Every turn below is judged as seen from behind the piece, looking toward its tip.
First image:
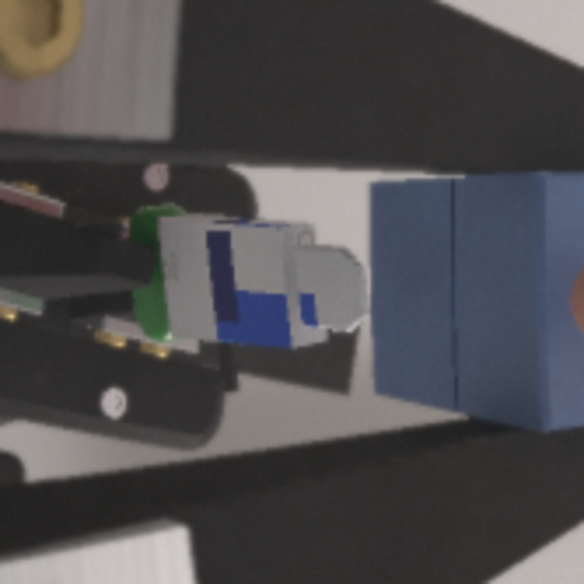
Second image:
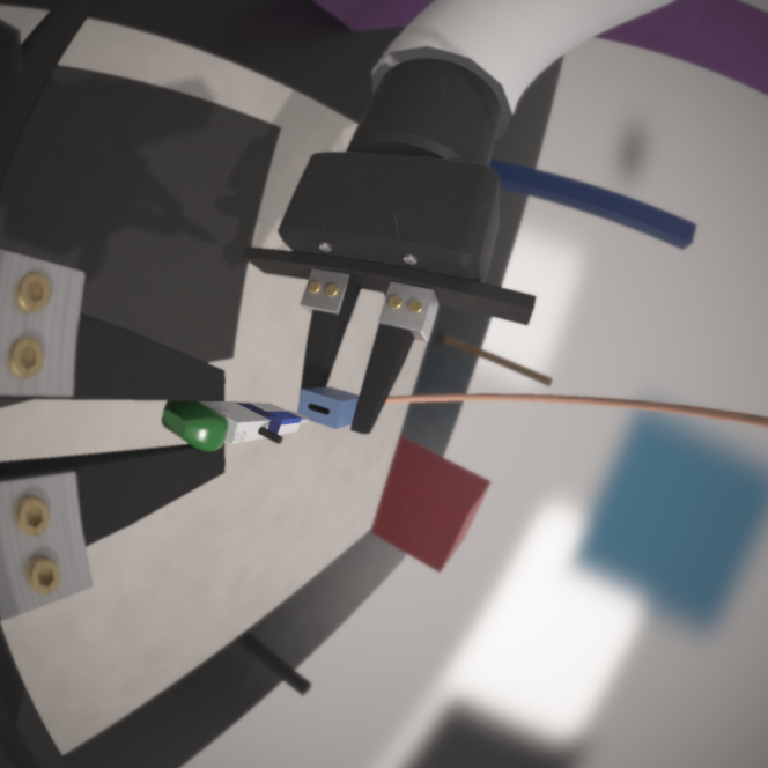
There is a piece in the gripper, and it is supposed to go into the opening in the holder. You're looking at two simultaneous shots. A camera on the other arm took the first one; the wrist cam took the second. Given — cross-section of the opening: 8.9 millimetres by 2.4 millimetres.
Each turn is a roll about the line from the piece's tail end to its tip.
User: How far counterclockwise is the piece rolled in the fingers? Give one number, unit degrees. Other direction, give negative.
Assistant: -21
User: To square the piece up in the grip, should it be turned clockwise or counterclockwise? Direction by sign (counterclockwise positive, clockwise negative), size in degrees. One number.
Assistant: 21
